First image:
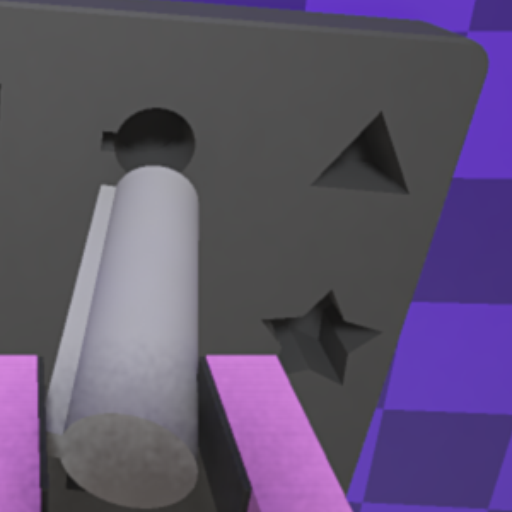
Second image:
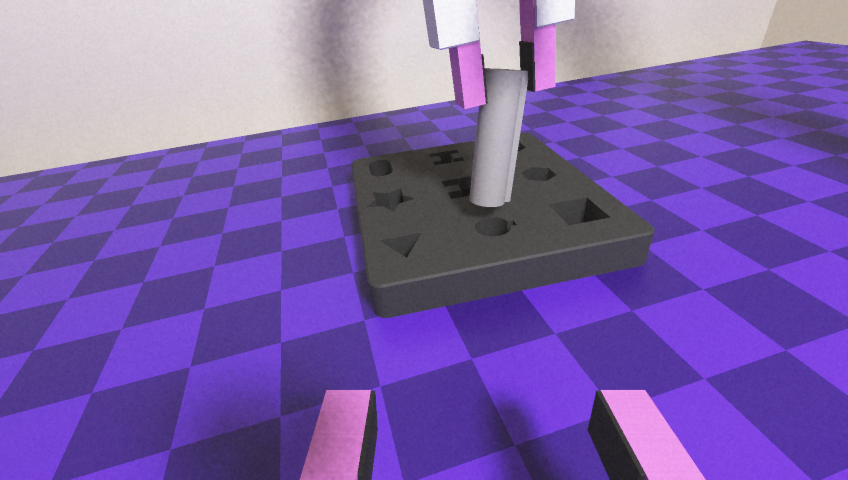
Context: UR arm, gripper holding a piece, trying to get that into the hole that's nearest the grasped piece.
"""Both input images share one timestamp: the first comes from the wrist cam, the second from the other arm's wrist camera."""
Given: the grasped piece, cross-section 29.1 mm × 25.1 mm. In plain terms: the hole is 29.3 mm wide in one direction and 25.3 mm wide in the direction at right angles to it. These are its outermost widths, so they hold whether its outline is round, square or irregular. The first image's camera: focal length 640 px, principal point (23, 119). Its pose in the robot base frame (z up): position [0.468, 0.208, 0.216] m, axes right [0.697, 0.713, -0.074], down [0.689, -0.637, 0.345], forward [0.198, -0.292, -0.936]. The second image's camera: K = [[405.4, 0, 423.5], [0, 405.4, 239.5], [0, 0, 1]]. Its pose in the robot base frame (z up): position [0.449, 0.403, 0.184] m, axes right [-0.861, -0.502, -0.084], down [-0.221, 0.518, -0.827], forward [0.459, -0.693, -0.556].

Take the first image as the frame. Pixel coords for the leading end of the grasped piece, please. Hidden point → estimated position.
(155, 202)

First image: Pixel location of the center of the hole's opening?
(154, 145)

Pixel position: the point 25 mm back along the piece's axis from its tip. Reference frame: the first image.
(149, 253)

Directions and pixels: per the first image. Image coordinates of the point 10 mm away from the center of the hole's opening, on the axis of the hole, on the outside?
(158, 158)

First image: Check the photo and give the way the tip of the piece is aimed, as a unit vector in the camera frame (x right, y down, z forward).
[0.24, -0.43, 0.87]

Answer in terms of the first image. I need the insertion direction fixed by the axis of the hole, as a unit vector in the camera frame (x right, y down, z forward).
[0.07, -0.34, 0.94]

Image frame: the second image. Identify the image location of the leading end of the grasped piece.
(486, 200)

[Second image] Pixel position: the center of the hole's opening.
(492, 226)

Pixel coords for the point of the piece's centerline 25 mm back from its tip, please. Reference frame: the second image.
(490, 166)

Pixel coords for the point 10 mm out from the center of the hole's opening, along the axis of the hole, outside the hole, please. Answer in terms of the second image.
(493, 214)

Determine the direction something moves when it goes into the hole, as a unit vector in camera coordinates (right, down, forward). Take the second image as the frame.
[0.08, 0.83, 0.56]

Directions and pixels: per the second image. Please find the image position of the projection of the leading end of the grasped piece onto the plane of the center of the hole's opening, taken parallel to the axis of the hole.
(486, 217)

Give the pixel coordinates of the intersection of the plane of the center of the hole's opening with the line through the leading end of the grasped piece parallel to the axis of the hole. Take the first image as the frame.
(149, 181)

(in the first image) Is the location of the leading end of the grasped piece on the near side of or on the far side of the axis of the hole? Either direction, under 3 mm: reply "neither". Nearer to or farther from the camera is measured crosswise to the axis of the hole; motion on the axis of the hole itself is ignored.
far side

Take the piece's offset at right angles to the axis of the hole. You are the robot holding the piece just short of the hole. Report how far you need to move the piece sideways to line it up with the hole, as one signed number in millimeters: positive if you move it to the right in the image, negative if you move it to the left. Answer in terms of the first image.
+4.4 mm

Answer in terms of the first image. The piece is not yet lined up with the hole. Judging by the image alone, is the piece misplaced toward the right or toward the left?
Toward the left

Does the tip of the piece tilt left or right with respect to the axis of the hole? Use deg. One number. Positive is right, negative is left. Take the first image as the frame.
11

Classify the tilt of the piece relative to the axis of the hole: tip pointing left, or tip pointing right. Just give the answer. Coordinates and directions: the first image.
right

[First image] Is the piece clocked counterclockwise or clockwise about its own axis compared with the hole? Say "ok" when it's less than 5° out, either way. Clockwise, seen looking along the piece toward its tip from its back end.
ok

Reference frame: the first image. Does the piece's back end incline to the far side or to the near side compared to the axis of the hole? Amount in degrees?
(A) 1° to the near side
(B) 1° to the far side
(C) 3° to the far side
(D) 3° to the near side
C

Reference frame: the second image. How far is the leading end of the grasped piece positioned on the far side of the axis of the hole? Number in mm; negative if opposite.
11.8

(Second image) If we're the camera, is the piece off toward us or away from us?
away from us
